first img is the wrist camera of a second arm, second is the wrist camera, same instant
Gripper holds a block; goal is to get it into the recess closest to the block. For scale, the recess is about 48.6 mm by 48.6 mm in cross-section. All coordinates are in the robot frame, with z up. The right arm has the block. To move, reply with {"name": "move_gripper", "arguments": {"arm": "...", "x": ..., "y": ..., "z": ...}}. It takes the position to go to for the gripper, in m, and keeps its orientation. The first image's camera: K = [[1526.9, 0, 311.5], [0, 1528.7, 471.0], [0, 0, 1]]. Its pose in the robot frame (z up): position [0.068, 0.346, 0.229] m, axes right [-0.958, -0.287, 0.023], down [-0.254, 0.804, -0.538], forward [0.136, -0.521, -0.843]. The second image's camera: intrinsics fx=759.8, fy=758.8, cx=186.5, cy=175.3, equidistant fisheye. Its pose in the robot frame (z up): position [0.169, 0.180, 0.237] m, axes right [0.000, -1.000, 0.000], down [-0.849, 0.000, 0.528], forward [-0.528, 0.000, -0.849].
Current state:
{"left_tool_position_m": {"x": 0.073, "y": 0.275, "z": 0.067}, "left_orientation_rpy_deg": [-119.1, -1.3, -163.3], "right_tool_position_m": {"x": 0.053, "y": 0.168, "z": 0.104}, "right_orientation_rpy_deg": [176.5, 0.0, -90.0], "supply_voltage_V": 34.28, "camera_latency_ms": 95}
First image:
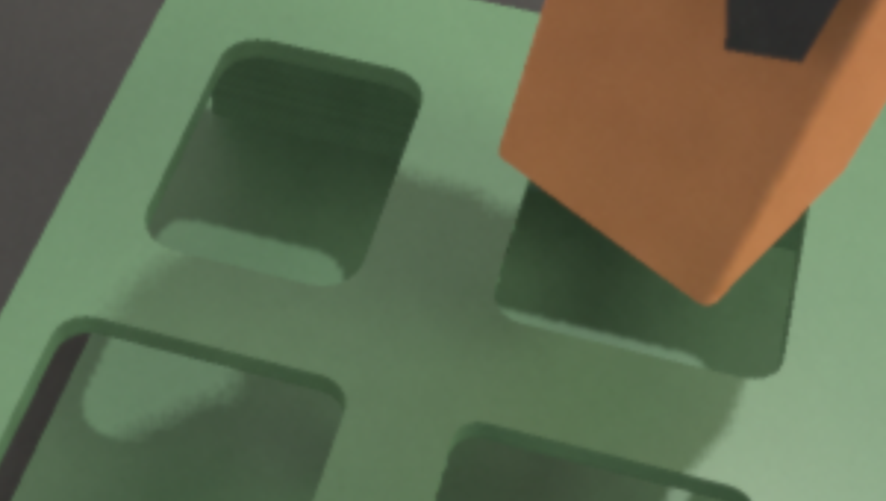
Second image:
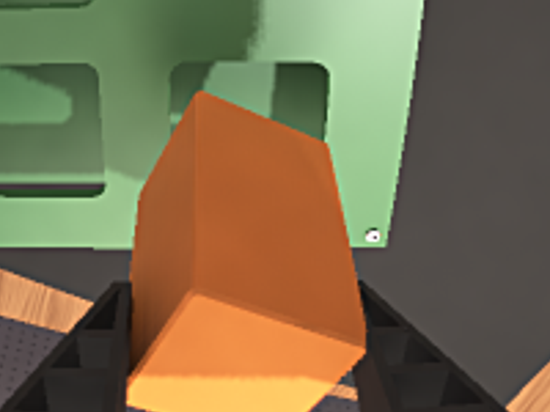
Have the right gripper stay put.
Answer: {"name": "move_gripper", "arguments": {"arm": "right", "x": 0.053, "y": 0.168, "z": 0.104}}
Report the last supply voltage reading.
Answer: 34.28 V
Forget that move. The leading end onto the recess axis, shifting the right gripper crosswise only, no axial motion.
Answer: {"name": "move_gripper", "arguments": {"arm": "right", "x": 0.051, "y": 0.162, "z": 0.104}}
